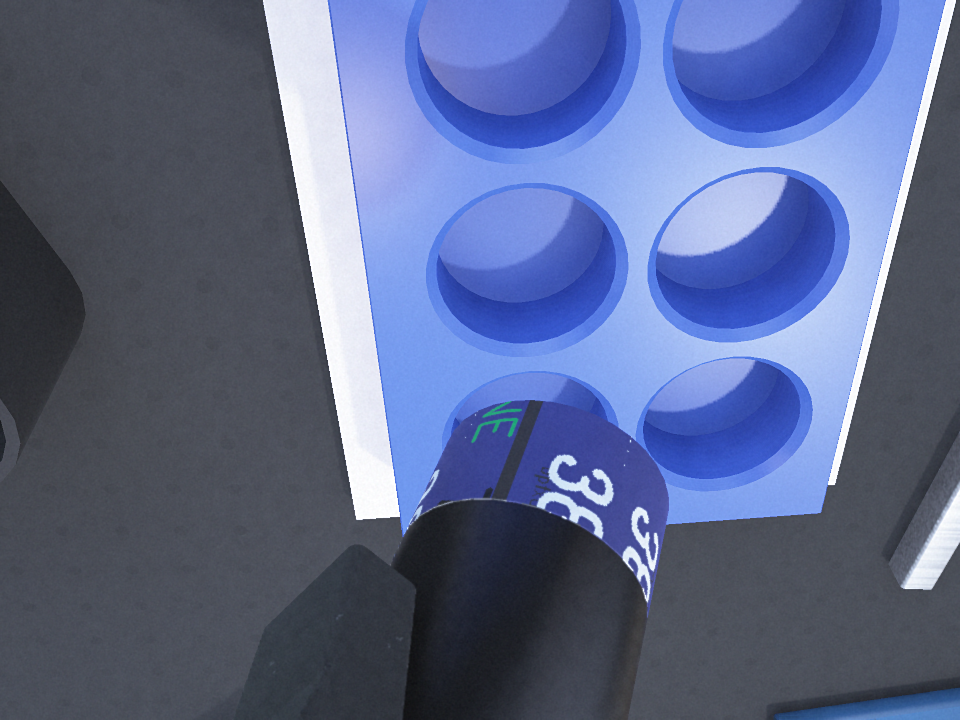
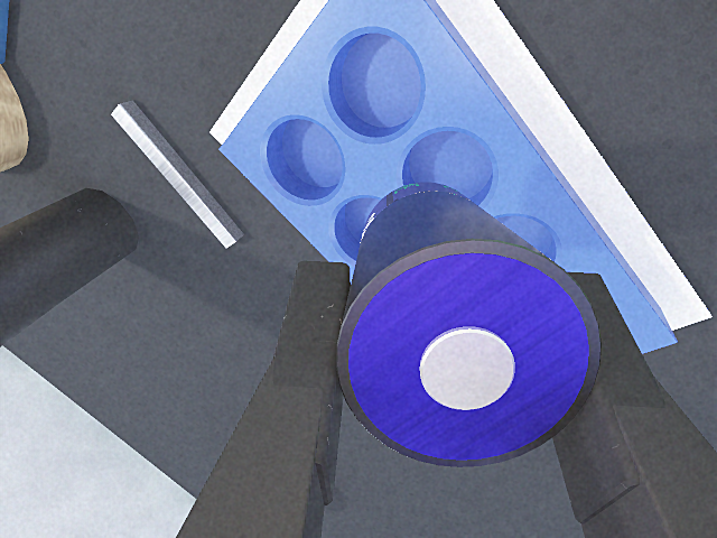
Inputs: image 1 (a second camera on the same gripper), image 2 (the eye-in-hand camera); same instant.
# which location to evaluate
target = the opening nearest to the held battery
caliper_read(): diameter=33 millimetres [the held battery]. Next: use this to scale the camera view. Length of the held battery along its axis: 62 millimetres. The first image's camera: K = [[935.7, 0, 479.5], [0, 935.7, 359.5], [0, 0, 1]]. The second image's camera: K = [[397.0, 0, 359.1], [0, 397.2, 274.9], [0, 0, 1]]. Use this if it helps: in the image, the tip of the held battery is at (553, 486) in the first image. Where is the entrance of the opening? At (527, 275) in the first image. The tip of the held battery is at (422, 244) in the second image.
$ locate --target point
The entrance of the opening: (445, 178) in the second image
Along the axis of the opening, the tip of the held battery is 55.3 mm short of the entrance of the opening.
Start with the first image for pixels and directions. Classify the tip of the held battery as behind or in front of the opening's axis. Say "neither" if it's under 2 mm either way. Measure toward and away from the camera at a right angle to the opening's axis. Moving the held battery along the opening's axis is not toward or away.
neither
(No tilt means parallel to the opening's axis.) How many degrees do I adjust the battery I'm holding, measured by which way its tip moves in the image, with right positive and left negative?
-20°
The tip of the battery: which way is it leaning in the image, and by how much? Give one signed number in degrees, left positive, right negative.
-20°
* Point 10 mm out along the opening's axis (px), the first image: (532, 304)
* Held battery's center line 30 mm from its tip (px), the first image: (495, 663)
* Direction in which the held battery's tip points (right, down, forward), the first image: [0.29, -0.61, 0.74]
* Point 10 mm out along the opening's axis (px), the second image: (442, 188)
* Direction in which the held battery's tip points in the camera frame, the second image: [0.06, -0.33, 0.94]
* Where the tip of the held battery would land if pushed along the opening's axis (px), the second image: (446, 173)
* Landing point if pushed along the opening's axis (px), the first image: (519, 282)
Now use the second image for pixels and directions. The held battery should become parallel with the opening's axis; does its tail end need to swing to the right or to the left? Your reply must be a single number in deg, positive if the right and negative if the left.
-10
